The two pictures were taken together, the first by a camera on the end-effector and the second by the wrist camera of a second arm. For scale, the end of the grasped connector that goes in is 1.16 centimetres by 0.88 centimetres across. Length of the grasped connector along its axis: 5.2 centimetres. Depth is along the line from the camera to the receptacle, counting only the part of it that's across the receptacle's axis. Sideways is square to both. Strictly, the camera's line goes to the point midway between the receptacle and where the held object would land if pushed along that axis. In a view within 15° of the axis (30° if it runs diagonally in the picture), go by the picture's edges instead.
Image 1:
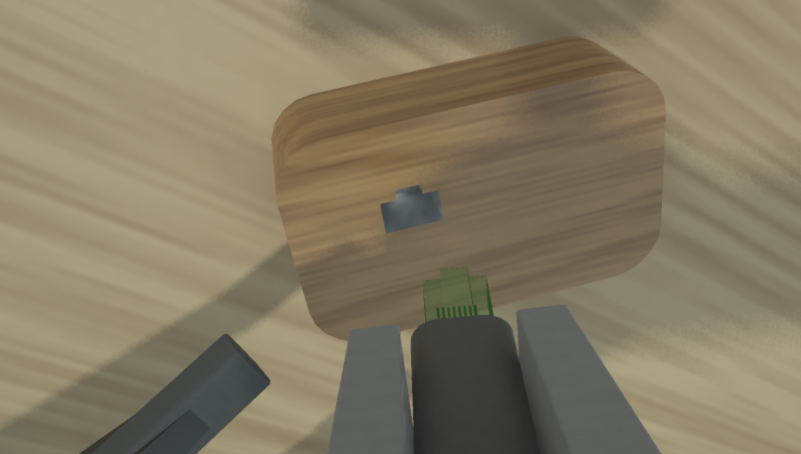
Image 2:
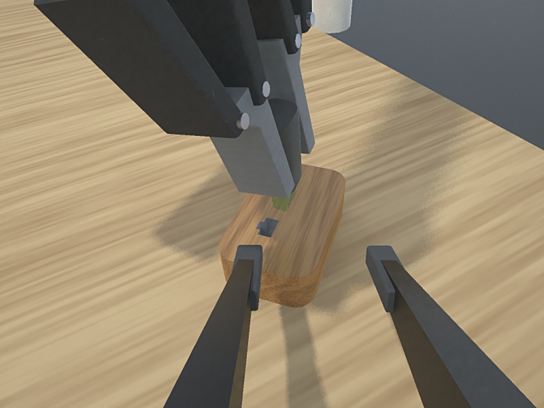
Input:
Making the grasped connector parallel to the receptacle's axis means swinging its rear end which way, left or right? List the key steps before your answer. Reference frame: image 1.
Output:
Tip at [455, 291]
30 mm back along its center line: [471, 417]
If it were straight, that would be at [507, 407]
The difference has a component of 37.2 px left
At about 6.74 px/mm, that's 37.2 / 6.74 = 5.5 mm
Its rear end leans asin(5.5 / 30) = 11° that way, so its tip points right
So: Right
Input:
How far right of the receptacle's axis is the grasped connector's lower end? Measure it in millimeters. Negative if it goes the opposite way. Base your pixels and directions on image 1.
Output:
1.5
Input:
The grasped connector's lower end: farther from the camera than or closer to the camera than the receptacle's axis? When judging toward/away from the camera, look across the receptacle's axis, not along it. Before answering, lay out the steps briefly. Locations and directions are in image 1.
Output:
Image 1: tip at [455, 291], receptacle at [412, 212]
Image 2: tip at [284, 200], receptacle at [268, 227]
Let g be the gap along the axis, d the offset away from image 1's camera, and s the offset to the right in image 1
s ≈ 1.5 mm
In image 1 it looks 16.5 mm out along the axis: 0.52 g + 0.85 d - 0.01 s = 16.5
In image 2 it looks 11.9 mm out along the axis: 0.68 g - 0.15 d + 0.71 s = 11.9
Solving: g = 17.8 mm, d = 8.5 mm
So: Farther
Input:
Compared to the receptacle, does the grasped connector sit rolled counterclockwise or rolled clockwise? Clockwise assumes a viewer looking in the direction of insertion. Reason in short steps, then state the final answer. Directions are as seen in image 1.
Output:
Across its tip, its midline runs from [423, 293] to [486, 288]
Matched to the receptacle, that would run from [424, 295] to [486, 286]
So it's rolled about 4° clockwise
So: Clockwise
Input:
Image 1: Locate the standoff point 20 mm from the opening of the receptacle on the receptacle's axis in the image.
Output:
[435, 266]
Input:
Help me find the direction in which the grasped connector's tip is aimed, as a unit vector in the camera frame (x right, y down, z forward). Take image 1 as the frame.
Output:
[-0.01, -0.55, 0.84]
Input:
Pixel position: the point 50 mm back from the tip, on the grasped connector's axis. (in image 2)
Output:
[276, 118]
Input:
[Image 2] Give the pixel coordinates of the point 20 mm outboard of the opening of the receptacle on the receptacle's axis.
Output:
[266, 197]
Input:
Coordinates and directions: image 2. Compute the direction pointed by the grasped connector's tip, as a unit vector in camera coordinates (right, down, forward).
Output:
[0.09, 0.59, 0.81]
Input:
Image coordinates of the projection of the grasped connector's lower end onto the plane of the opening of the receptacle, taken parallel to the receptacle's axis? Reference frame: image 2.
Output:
[285, 226]
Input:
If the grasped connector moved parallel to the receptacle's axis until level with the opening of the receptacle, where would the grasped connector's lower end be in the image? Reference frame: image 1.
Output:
[432, 241]
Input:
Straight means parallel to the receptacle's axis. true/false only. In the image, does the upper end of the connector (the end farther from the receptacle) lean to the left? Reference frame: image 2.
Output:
true
